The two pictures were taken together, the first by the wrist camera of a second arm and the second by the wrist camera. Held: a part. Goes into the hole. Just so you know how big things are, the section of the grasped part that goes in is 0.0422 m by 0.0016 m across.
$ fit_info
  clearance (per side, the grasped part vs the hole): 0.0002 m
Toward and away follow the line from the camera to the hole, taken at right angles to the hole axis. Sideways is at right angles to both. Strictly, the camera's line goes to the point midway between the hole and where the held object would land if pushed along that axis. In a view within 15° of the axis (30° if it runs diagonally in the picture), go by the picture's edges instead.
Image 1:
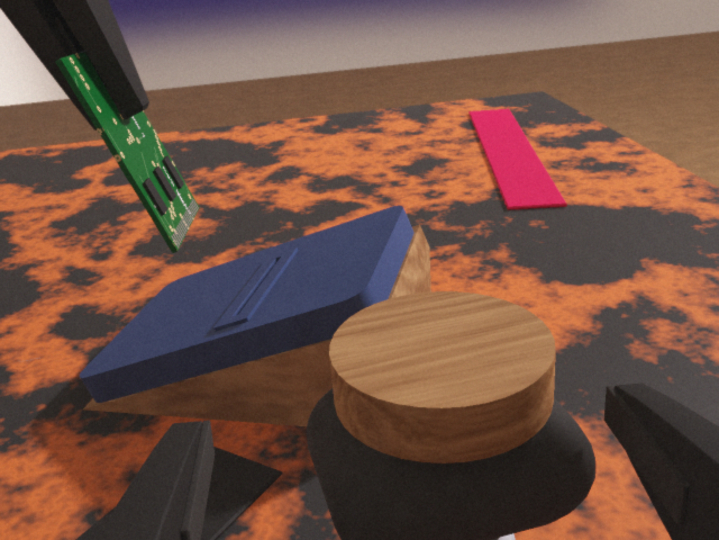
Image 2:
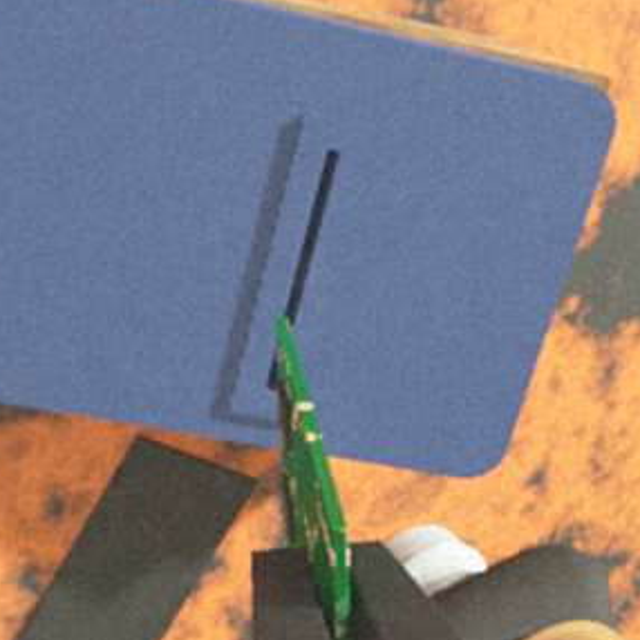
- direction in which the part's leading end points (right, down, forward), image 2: [-0.07, -0.38, 0.92]
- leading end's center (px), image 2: [285, 448]
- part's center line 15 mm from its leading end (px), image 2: [297, 500]
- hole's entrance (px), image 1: [258, 284]
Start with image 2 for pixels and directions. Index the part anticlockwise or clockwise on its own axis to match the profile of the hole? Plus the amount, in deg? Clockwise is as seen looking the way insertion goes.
clockwise, 16 deg
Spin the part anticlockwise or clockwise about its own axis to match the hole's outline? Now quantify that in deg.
clockwise, 16 deg
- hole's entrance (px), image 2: [300, 275]
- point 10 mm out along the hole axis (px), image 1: [245, 257]
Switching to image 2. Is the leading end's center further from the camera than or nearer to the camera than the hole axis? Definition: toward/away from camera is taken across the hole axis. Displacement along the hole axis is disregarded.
further
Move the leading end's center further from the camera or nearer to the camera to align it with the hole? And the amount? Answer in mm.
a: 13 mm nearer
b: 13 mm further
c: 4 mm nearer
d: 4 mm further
a
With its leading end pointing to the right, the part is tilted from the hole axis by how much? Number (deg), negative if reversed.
3
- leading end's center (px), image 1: [187, 228]
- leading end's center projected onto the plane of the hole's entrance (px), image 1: [231, 312]
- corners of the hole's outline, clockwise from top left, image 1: [276, 258], [280, 256], [238, 314], [232, 316]
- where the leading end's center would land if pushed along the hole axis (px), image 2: [259, 372]
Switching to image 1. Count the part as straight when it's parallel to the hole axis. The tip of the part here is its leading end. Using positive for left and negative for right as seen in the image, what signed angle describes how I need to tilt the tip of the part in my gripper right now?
3°
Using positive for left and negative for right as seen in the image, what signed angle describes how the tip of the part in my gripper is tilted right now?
-3°
